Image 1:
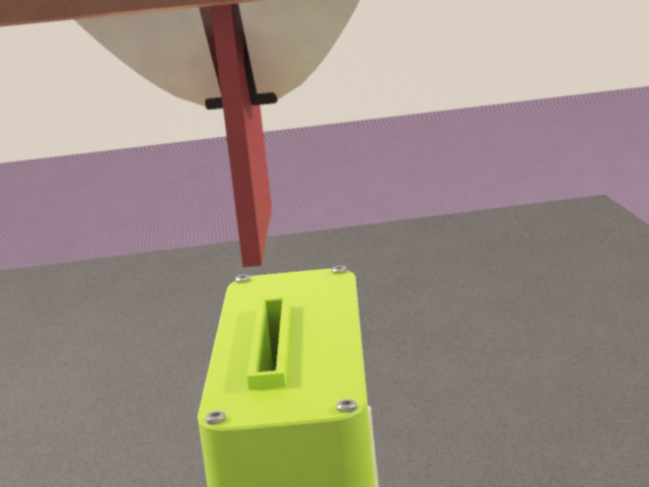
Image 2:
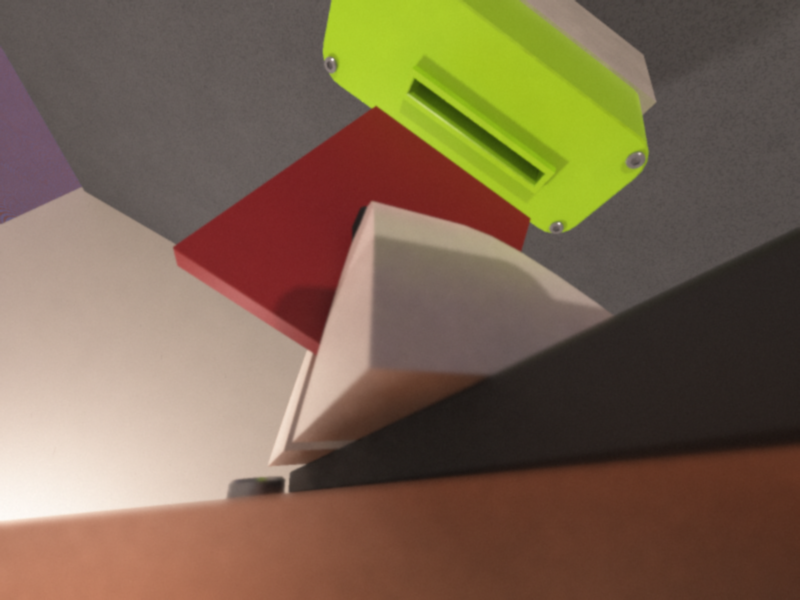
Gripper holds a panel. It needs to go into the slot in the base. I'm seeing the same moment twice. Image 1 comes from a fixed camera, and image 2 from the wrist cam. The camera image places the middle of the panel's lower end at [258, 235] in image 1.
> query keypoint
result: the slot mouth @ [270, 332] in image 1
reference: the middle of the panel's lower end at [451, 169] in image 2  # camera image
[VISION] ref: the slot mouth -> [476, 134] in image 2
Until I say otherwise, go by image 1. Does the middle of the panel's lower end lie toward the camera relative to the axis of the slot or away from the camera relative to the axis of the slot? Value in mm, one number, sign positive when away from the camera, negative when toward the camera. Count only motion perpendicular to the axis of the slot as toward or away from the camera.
0.0

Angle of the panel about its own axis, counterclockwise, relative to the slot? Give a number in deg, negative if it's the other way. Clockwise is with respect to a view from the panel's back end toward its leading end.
0

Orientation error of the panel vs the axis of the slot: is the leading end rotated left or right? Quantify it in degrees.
0 degrees
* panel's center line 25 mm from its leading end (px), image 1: [248, 153]
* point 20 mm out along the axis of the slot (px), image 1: [262, 270]
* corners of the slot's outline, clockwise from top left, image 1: [265, 299], [282, 298], [275, 370], [255, 372]
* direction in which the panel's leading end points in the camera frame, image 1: [0.10, 0.95, 0.29]
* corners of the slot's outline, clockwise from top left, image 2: [414, 78], [545, 174], [534, 185], [407, 93]
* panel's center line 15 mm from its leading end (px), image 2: [435, 192]
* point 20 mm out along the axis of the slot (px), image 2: [461, 155]
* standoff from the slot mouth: 30.9 mm
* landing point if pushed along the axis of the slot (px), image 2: [476, 134]
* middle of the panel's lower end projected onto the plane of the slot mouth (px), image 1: [270, 332]
